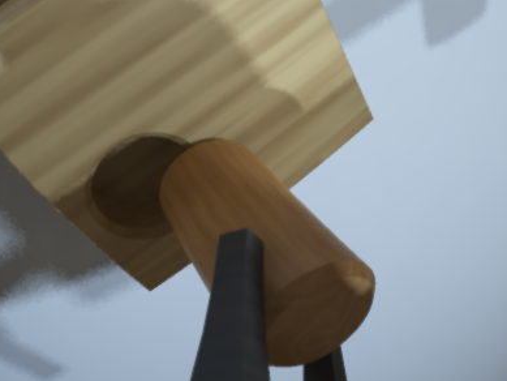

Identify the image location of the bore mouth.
(148, 189)
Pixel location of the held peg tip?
(209, 183)
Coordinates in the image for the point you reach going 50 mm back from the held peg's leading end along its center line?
(319, 323)
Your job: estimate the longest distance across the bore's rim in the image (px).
110 px
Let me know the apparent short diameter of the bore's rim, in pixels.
91 px
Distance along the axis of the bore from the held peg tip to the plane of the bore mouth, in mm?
0 mm
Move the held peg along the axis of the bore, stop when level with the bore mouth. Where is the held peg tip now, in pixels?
(208, 182)
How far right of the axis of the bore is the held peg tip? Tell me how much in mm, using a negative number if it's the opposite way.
14
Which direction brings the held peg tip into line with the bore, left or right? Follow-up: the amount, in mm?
left, 14 mm
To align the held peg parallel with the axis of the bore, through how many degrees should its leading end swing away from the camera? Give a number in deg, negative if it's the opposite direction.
0.0
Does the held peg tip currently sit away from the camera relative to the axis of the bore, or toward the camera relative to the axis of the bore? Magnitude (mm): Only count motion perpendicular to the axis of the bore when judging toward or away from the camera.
away, 7 mm
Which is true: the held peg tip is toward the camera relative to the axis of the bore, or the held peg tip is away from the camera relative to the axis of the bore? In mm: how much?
away, 7 mm
